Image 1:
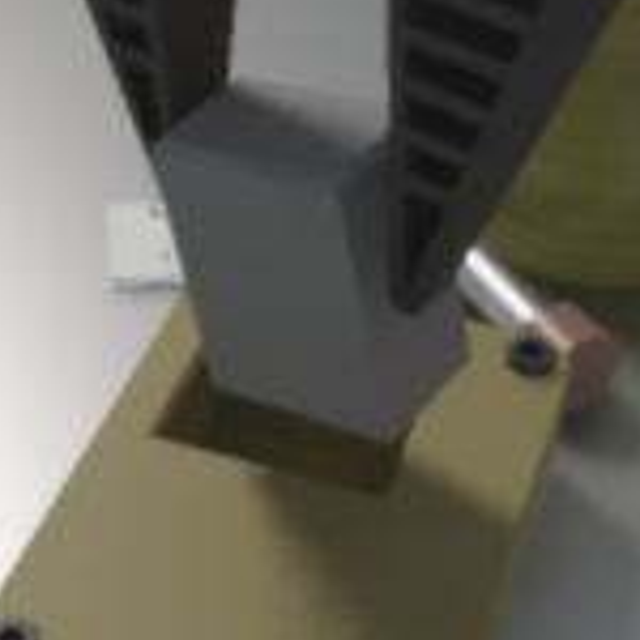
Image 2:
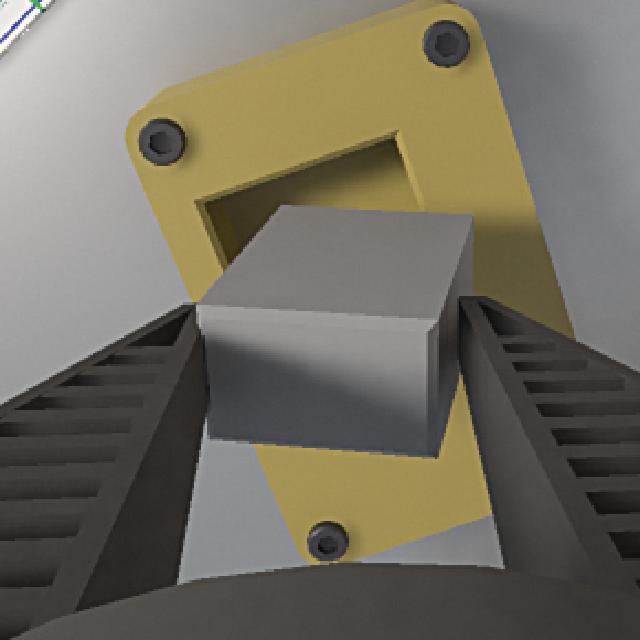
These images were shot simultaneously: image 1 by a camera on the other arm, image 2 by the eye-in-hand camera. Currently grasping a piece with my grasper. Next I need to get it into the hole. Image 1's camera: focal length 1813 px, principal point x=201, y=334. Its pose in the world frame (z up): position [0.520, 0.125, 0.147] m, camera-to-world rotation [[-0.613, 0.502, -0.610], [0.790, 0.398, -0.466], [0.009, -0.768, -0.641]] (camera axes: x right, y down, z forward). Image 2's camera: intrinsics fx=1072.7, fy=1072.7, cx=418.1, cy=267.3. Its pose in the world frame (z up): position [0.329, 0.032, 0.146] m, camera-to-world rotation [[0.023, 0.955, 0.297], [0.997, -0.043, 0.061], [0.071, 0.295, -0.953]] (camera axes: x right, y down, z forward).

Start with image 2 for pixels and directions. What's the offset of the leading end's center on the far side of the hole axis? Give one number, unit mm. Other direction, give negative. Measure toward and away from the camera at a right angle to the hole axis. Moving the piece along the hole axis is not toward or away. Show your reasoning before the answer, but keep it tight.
Image 2: leading end at x=379, y=265, hole at x=322, y=234
Image 1: leading end at x=342, y=379, hole at x=293, y=411
Let g be the gap along the axis, d the offset away from image 2's camera, and s the offset to the right in image 2
s ≈ 8.2 mm
In image 2 it looks 4.0 mm out along the axis: 0.27 g + 0.96 d - 0.09 s = 4.0
In image 1 it looks 4.3 mm out along the axis: 0.74 g - 0.56 d - 0.37 s = 4.3
Solving: g = 11.3 mm, d = 1.8 mm
Answer: +1.8

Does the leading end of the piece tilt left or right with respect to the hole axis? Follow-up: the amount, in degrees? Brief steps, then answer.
Leading end at x=379, y=265
30 mm back along its center line: x=330, y=358
If it were straight, that would be at x=388, y=339
The difference has a component of 58.6 px left
At about 8.51 px/mm, that's 58.6 / 8.51 = 6.9 mm
Its tail end leans asin(6.9 / 30) = 13° that way, so its leading end points right
Answer: 13° right

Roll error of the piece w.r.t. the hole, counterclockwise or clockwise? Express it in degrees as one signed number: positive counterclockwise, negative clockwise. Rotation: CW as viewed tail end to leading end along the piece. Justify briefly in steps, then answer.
Across its leading end, its midline runs from x=294, y=260 to x=466, y=269
Matched to the hole, that would run from x=299, y=285 to x=462, y=243
So it's rolled about 18° clockwise
Answer: -18

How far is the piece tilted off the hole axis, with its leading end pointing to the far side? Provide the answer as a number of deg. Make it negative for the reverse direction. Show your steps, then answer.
Leading end at x=379, y=265
30 mm back along its center line: x=330, y=358
If it were straight, that would be at x=388, y=339
The difference has a component of 19.5 px to the far side
At about 7.93 px/mm, that's 19.5 / 7.93 = 2.5 mm
Its tail end leans asin(2.5 / 30) = 5° that way, so its leading end points to the near side
Answer: -5

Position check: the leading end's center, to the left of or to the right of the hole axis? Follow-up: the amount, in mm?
8.2 mm right
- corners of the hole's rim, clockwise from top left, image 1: x=211, y=336, x=427, y=390, x=383, y=493, x=155, y=432
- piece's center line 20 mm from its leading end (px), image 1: x=312, y=247
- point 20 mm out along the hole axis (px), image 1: x=299, y=292
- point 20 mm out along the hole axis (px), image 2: x=320, y=273
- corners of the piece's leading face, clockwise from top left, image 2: x=291, y=210, x=467, y=219, x=465, y=318, x=296, y=308
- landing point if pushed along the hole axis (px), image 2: x=376, y=243
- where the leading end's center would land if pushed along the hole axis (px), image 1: x=337, y=445
